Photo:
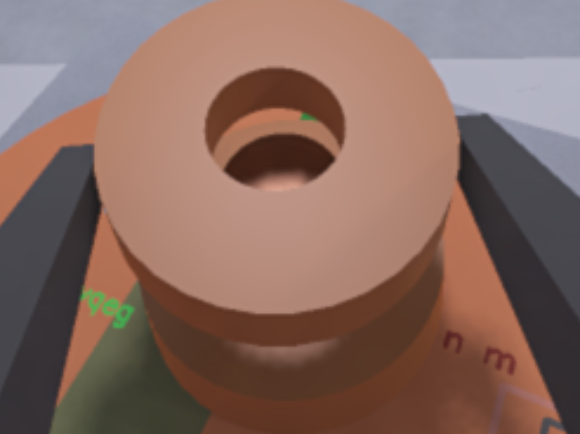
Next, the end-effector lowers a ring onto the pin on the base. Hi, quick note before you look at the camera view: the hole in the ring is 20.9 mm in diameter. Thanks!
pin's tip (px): (281, 182)
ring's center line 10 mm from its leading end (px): (275, 130)
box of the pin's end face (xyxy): [219, 133, 343, 238]
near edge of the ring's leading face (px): (301, 345)
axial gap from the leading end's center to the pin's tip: 6.6 mm
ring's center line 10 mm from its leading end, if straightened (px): (271, 122)
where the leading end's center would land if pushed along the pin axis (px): (281, 191)
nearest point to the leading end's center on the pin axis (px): (277, 155)
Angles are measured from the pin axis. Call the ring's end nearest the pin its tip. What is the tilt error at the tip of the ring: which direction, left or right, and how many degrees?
Left, 2°
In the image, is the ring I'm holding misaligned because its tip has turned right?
No
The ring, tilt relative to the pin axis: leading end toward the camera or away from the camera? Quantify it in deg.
away, 9 degrees
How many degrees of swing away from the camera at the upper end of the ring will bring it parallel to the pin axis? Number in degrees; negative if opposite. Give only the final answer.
9
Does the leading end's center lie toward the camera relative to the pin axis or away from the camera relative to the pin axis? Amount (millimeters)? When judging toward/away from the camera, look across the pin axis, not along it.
toward, 1.8 mm
